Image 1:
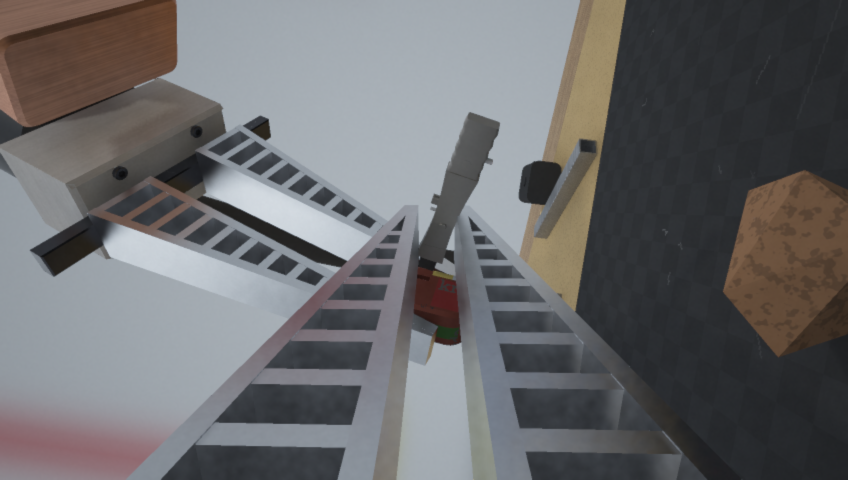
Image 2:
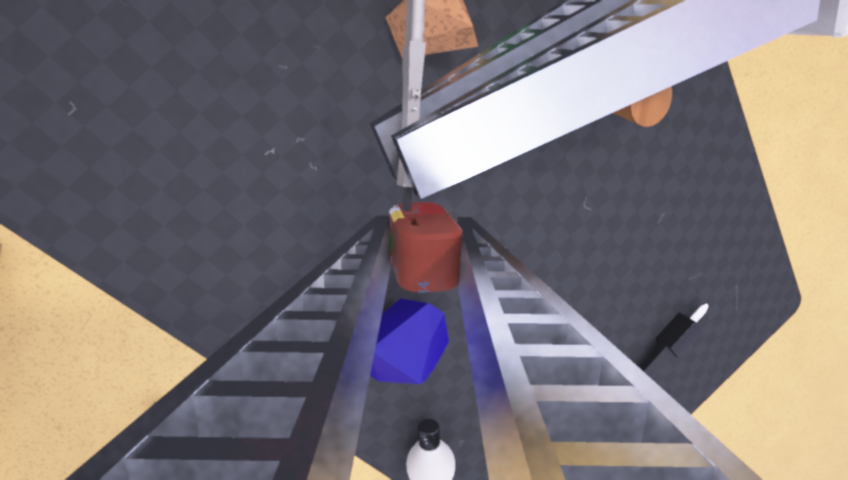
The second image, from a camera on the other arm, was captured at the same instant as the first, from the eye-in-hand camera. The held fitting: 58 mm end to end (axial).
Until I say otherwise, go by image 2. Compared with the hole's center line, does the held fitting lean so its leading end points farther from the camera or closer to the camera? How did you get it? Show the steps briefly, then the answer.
If it were straight, the held fitting would be seen about 72° from end-on
It's seen about 84° from end-on
Its tail end leans 84 - 72 = 12° farther from the camera, so its leading end points closer to the camera
Answer: Closer
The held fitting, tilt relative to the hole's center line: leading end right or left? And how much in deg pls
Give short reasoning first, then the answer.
Leading end at (406,210)
50 mm back along its center line: (415,14)
If it were straight, that would be at (409,4)
The difference has a component of 5.4 px right
At about 4.13 px/mm, that's 5.4 / 4.13 = 1.3 mm
Its tail end leans asin(1.3 / 50) = 1° that way, so its leading end points left
Answer: Left, 1 deg
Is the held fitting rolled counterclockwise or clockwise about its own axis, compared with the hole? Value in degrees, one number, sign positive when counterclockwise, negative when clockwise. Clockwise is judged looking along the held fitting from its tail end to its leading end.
3
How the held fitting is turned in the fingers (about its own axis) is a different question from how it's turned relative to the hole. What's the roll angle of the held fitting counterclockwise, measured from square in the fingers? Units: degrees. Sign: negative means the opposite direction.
-12
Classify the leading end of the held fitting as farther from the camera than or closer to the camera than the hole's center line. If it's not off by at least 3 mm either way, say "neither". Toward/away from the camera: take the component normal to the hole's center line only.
neither
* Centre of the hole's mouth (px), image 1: (421,276)
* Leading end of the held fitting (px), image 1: (425,267)
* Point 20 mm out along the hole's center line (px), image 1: (424,231)
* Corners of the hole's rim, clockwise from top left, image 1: (413,272), (430,276), (429,280), (411,276)
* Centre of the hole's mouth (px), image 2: (413,221)
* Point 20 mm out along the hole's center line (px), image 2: (415,148)
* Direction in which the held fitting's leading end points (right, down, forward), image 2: [-0.05, 0.98, 0.17]
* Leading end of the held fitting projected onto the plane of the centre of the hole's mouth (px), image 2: (406,220)
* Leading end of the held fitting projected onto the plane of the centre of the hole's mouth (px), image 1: (425,273)
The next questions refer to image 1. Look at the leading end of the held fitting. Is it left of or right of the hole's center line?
Right
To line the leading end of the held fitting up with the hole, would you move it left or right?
Left
